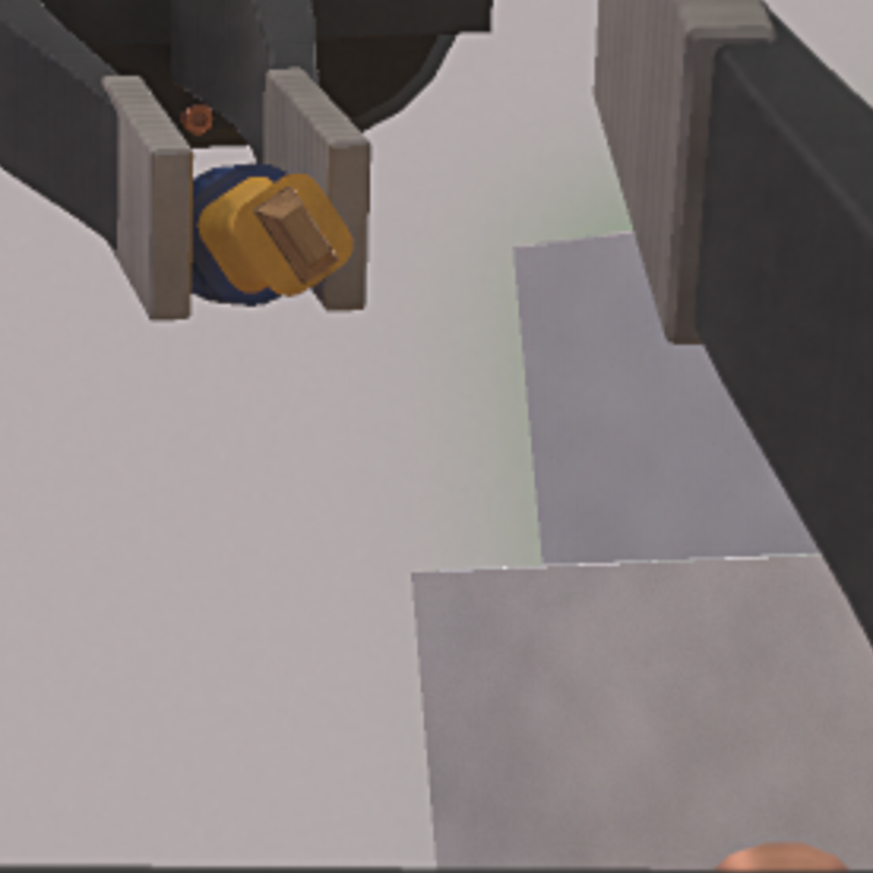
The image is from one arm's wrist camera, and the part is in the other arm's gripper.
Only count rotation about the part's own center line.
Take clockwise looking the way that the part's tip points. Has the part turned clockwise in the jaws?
Yes
